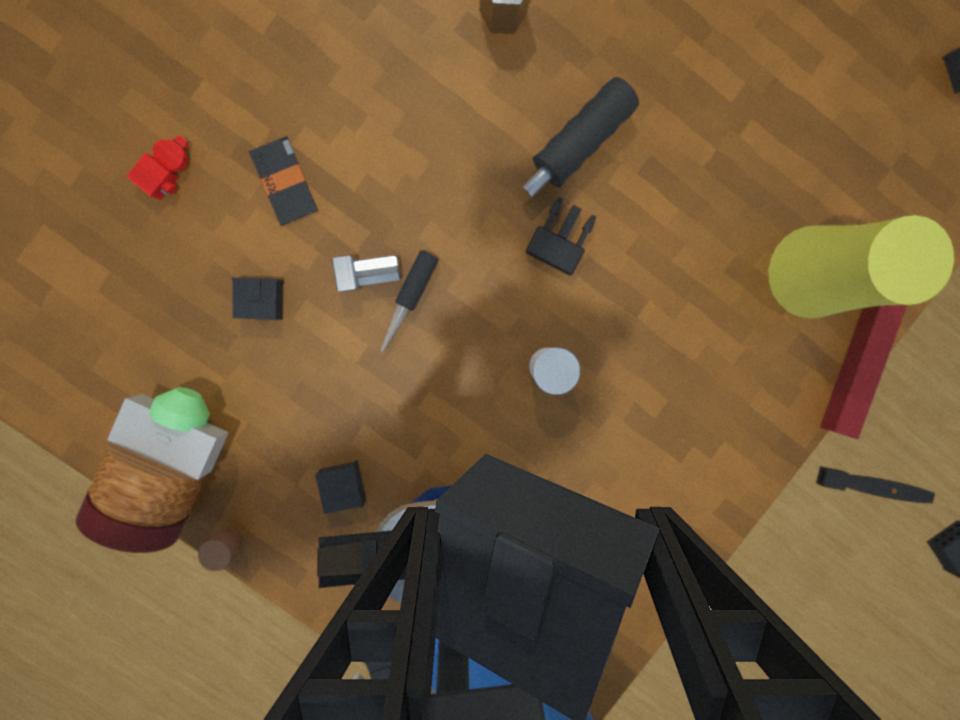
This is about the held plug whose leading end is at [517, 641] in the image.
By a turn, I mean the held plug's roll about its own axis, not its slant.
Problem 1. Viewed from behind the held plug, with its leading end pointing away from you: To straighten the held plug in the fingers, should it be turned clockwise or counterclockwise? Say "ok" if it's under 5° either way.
Counterclockwise
